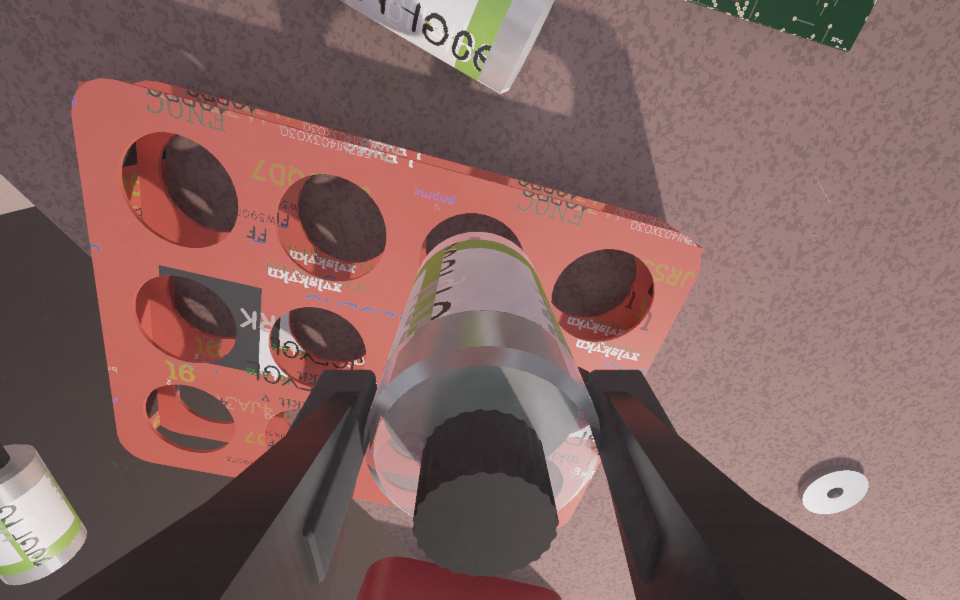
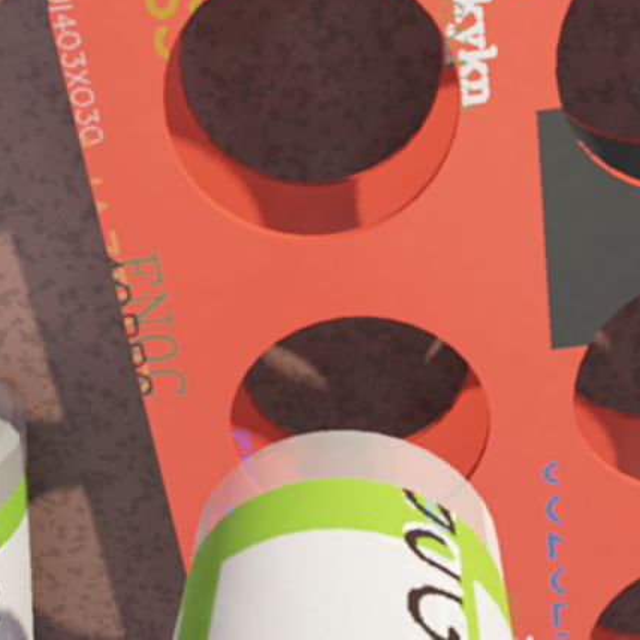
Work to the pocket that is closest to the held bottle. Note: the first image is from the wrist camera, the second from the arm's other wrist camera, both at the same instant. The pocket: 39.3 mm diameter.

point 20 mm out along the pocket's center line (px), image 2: (365, 519)
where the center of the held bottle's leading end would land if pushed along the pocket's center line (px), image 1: (477, 260)

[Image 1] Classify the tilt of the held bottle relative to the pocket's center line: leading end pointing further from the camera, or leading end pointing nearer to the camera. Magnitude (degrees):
further, 3 degrees

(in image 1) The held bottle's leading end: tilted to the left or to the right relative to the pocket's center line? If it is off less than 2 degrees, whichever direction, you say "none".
none

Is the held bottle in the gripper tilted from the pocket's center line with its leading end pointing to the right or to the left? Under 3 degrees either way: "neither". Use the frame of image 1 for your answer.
neither
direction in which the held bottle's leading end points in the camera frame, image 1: [-0.03, -0.39, 0.92]

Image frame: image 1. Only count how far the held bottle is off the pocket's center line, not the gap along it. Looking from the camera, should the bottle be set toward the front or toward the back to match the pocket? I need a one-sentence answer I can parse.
It should be set toward the back.

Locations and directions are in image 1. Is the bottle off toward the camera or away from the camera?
toward the camera
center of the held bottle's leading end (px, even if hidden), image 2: (346, 543)
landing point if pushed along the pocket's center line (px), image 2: (341, 422)
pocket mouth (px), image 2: (359, 428)
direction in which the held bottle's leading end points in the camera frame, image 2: [0.06, -0.39, 0.92]

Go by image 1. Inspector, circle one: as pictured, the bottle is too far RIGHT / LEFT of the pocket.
Right

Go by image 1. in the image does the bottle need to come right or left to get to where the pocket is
left
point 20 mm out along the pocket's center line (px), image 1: (470, 287)
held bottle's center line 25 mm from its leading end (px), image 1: (478, 325)
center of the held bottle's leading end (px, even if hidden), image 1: (476, 289)
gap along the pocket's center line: 26.0 mm
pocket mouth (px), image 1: (471, 265)
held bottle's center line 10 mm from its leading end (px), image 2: (344, 602)

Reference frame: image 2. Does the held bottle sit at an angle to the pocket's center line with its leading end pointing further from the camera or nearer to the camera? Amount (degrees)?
0 degrees
